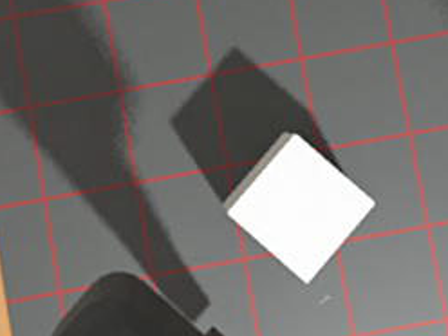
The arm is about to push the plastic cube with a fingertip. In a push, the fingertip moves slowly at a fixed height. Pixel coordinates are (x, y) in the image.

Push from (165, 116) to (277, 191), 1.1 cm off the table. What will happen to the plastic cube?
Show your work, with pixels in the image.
In the image, it goes mostly right.
The center of mass is at (295, 203).
The push's line passes through the center of mass.
Pushing right, through the center of mass, slides it with almost no turn.
Answer: It slides along with almost no turn.
